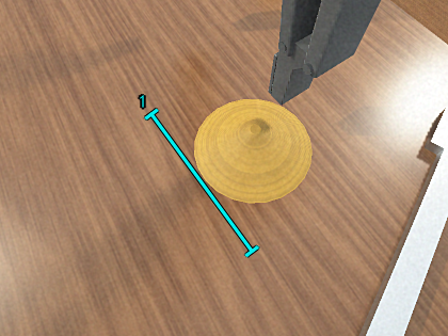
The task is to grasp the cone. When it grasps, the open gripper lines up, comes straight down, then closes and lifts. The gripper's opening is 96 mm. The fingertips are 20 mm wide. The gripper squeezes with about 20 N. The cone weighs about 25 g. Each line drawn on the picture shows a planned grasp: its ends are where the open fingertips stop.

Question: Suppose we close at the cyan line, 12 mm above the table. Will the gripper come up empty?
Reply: Yes.
